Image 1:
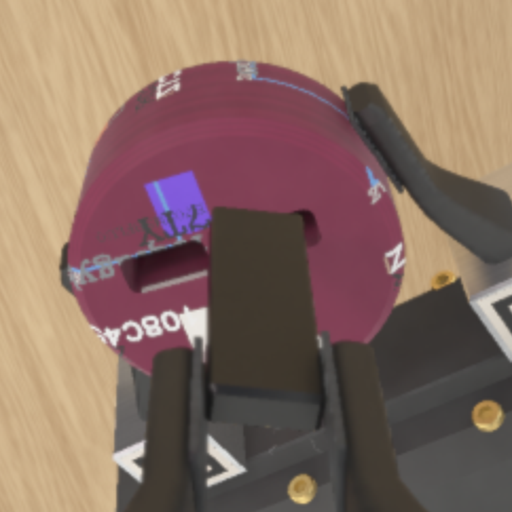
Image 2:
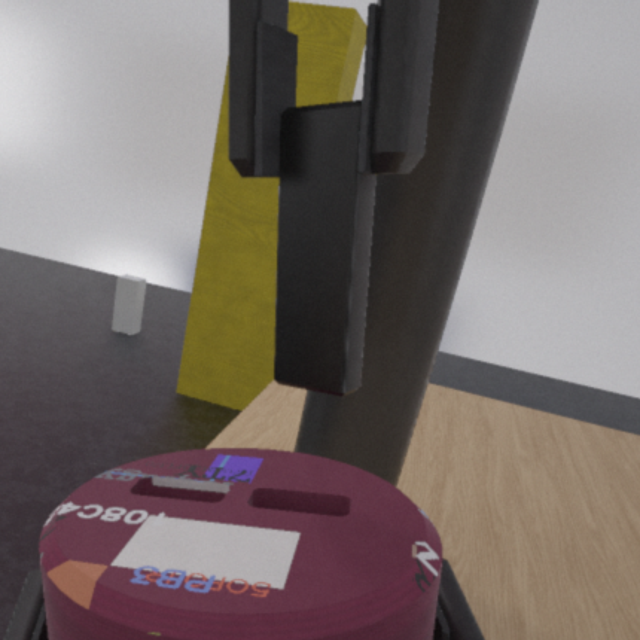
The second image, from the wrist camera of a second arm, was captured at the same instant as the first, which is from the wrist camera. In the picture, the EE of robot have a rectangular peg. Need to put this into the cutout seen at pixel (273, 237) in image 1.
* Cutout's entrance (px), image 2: (299, 501)
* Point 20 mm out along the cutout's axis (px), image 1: (280, 328)
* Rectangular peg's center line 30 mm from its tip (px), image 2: (328, 132)
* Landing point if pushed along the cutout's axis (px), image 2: (311, 471)
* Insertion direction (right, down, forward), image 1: [0.04, -0.50, 0.87]

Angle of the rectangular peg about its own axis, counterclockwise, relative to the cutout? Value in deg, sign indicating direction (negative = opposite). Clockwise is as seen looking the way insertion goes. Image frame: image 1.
-25

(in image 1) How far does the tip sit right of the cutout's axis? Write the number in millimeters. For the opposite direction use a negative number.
-2
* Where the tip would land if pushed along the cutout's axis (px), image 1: (252, 176)
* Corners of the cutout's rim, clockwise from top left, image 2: (255, 486), (352, 496), (348, 517), (245, 506)
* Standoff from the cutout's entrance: 12 mm
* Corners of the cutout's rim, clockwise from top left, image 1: (222, 231), (311, 206), (323, 243), (236, 267)
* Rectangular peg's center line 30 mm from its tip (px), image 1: (264, 392)

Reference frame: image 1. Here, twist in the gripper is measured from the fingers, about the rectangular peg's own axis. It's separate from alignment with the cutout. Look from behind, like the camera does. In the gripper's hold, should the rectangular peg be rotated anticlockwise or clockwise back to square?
It should be rotated anticlockwise by 10 degrees.

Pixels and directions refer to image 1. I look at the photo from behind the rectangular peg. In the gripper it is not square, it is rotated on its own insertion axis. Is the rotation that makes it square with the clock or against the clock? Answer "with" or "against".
against

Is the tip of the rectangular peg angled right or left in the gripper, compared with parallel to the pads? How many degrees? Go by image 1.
0°
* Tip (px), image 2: (315, 387)
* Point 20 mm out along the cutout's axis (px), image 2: (306, 340)
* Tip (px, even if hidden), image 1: (255, 223)

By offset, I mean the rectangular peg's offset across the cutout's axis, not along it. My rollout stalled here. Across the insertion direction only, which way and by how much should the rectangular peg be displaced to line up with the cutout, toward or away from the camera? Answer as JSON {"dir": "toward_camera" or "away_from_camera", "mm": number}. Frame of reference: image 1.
{"dir": "away_from_camera", "mm": 10}

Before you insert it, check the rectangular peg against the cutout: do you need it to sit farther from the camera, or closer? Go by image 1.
Farther
